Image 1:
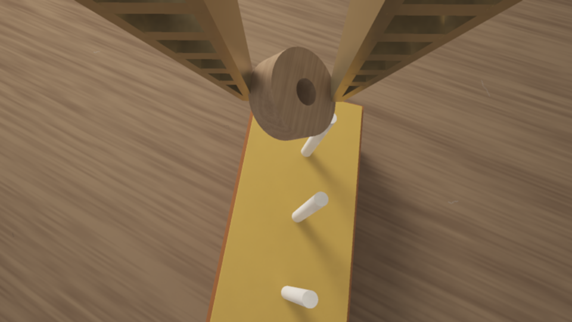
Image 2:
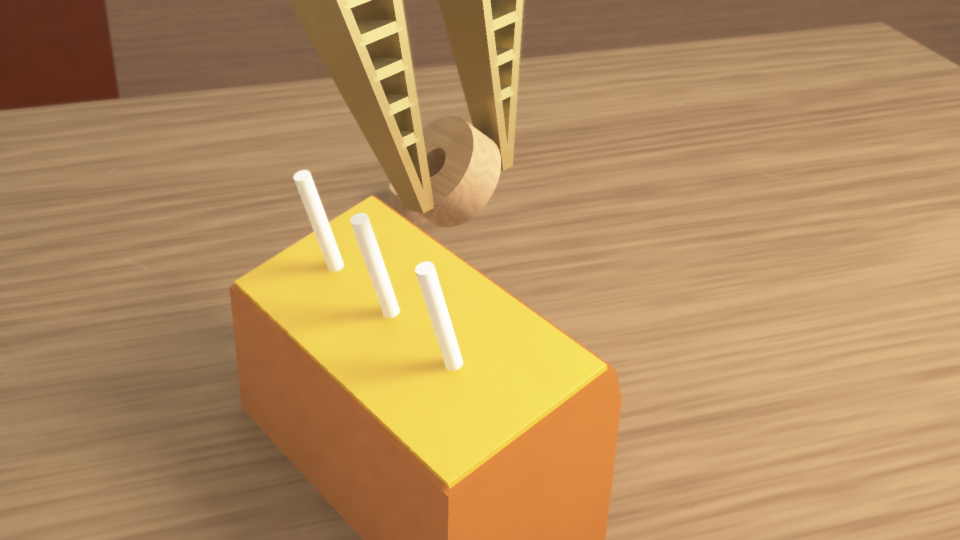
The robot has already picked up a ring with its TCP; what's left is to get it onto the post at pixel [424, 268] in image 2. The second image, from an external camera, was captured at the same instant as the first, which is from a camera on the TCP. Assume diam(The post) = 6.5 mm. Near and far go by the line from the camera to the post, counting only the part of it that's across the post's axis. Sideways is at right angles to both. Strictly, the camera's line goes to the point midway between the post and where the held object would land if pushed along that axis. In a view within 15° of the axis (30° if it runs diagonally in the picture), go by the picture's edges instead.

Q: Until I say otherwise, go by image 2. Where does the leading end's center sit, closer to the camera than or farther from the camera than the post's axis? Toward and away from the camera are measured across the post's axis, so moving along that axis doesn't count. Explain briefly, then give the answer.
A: Image 2: leading end at (462, 181), post at (424, 268)
Image 1: leading end at (281, 99), post at (330, 117)
Let g be the gap along the axis, d the offset away from image 2's camera, and s the offset to the right in image 2
s ≈ 20.1 mm
In image 2 it looks 24.2 mm out along the axis: 0.77 g + 0.64 d - 0.02 s = 24.2
In image 1 it looks -5.3 mm out along the axis: 0.54 g - 0.84 d + 0.03 s = -5.3
Solving: g = 17.0 mm, d = 18.0 mm
So: farther

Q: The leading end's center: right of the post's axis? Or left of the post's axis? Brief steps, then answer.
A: Leading end at (462, 181), post at (424, 268)
Gap along the axis ≈ 17.1 mm
Pushed straight on, it lands at (472, 219)
Its miss has a component of 58.9 px right
Scale that way ≈ 2.93 px/mm
Offset = 58.9 / 2.93 = 20.1 mm
So: right

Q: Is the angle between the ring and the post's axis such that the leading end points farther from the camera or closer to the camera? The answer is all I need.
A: farther
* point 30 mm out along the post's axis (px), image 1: (354, 83)
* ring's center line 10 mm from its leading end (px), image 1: (298, 94)
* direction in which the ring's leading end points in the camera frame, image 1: [-0.66, 0.07, 0.75]
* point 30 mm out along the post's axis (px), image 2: (403, 199)
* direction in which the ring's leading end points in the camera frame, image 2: [0.64, 0.38, 0.67]
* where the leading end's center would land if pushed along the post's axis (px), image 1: (275, 118)

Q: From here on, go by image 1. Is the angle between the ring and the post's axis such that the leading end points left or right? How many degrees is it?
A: 33 degrees left

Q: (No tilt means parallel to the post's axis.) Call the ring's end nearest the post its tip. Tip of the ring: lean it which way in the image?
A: Right

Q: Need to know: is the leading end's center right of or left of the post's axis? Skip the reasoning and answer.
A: left
